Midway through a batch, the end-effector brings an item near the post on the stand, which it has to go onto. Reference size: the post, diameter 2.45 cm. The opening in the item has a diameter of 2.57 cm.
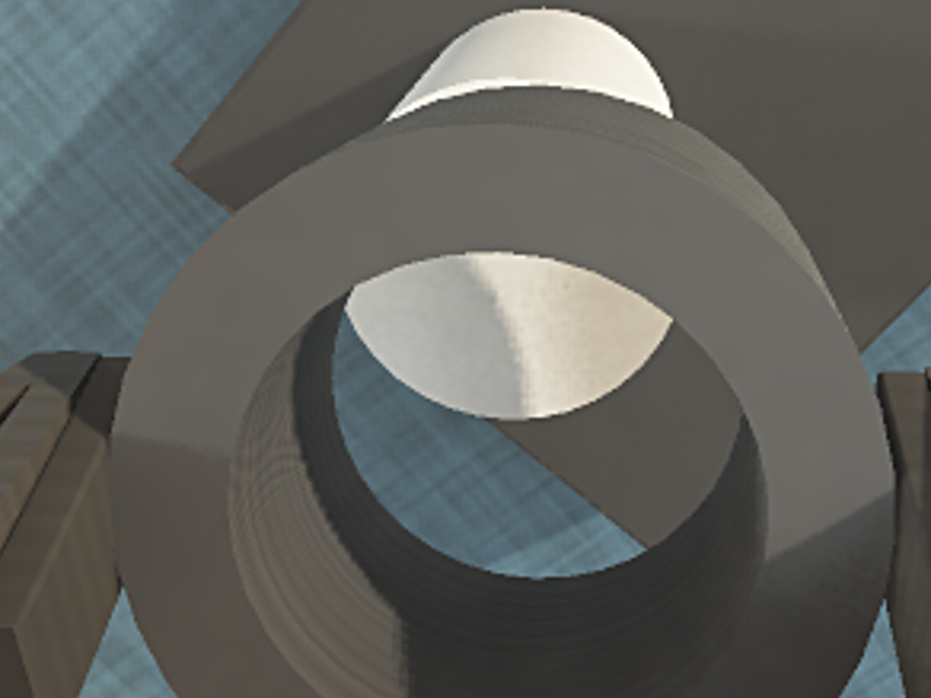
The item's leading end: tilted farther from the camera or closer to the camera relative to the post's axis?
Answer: Farther
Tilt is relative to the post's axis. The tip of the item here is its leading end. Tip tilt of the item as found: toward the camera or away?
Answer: As found, the tip is tilted 5° away from the camera.
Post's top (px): (508, 255)
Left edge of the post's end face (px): (334, 214)
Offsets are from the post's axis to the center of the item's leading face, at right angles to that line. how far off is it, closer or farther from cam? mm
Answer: farther, 4.3 mm
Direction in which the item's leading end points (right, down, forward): [0.06, -0.22, 0.97]
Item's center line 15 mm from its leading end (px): (511, 469)
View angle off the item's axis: 17°
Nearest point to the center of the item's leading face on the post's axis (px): (492, 308)
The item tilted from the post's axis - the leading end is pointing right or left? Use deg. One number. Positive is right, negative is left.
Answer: +2
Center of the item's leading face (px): (536, 386)
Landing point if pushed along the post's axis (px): (547, 325)
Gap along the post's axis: 11.1 mm
